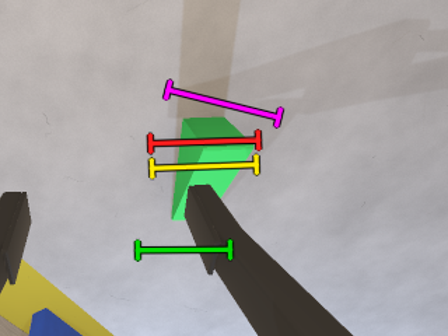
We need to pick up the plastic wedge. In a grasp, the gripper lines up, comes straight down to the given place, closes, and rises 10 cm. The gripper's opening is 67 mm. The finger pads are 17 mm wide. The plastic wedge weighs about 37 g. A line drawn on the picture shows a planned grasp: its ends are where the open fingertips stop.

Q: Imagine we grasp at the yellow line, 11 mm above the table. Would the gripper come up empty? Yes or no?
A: No
